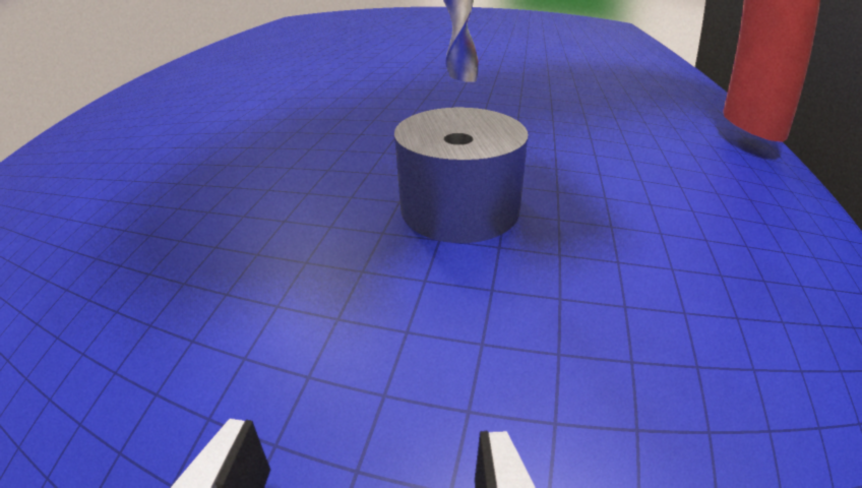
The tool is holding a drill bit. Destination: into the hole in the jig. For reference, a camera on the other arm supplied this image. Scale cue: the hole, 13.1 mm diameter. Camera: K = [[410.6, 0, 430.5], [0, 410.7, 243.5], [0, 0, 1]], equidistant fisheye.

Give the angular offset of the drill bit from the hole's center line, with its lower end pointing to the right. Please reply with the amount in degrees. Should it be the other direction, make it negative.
+3
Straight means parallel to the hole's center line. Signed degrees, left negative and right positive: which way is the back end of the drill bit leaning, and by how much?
-3°
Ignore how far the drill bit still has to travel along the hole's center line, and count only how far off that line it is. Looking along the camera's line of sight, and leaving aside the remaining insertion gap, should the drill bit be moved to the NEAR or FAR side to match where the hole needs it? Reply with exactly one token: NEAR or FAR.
FAR
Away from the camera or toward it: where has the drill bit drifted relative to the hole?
Toward it
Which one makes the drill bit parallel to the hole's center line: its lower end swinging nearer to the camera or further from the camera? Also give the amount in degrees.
9° nearer
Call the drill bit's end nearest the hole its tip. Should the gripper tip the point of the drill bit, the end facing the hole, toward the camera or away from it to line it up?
Toward the camera
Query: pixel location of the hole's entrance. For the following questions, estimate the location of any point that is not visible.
(458, 138)
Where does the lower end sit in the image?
(462, 77)
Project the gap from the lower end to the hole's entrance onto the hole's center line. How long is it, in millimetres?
28 mm
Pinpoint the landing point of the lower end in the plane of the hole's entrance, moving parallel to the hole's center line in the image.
(462, 140)
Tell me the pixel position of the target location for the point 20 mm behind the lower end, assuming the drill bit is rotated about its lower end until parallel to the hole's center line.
(462, 30)
